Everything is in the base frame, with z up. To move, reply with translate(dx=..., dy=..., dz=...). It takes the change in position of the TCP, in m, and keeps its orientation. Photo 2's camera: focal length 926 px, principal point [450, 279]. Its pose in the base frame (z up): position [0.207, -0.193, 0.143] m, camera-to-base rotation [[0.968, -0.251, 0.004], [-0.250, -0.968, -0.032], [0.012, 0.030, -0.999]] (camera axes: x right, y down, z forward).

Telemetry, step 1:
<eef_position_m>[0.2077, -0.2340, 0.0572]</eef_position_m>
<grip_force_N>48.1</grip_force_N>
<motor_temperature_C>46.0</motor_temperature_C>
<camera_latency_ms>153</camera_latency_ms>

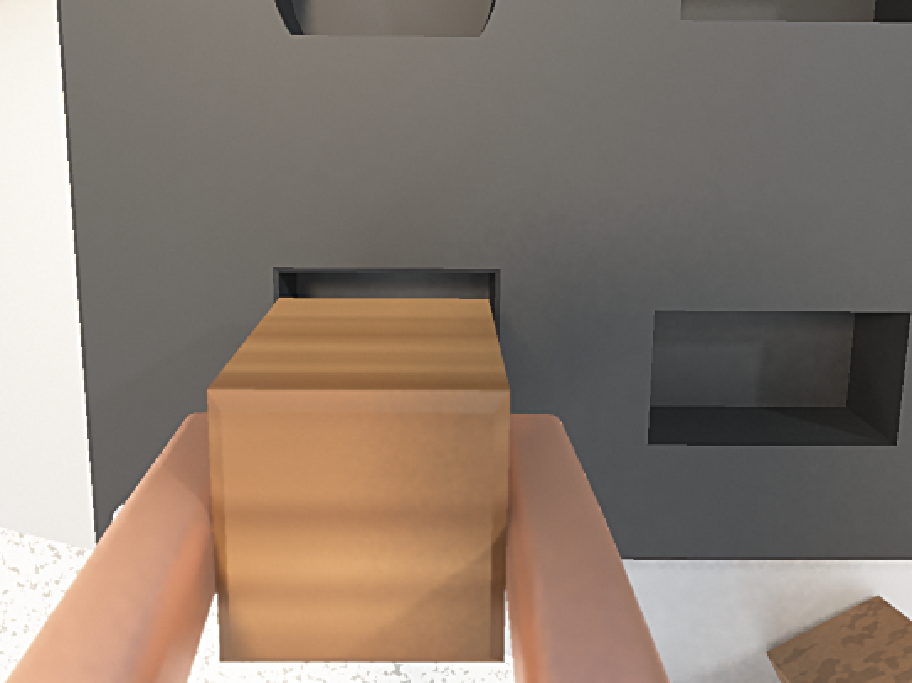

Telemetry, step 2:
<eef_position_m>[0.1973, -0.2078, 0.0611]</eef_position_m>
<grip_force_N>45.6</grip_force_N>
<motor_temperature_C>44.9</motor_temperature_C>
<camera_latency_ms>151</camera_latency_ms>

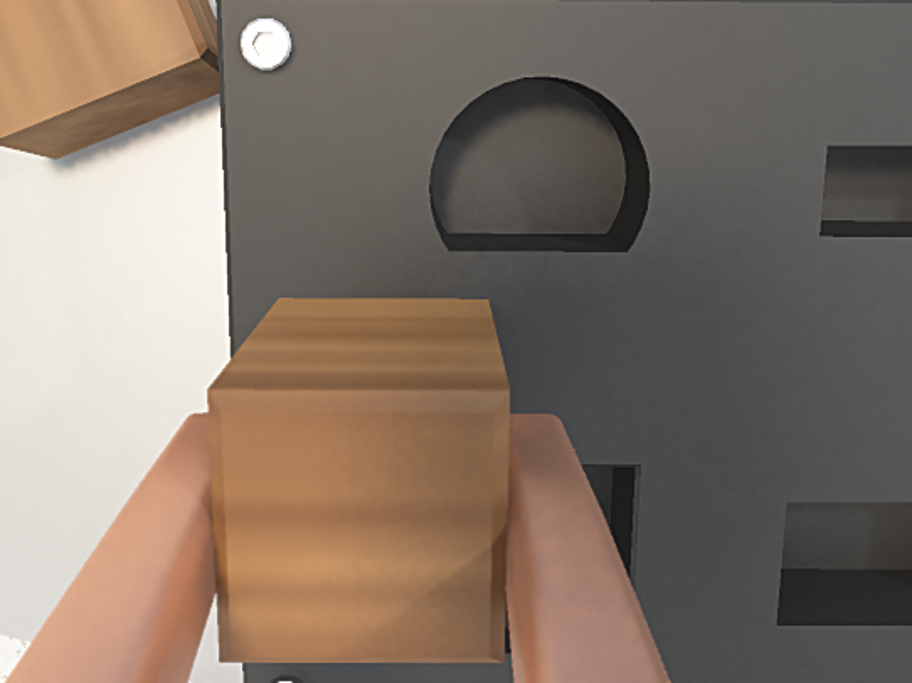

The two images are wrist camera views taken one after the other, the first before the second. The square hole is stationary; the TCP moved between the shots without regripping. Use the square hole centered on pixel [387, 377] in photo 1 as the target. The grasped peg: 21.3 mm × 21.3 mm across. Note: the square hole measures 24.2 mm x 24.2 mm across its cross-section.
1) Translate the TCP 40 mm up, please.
translate(dx=0.0000, dy=0.0000, dz=0.0400)
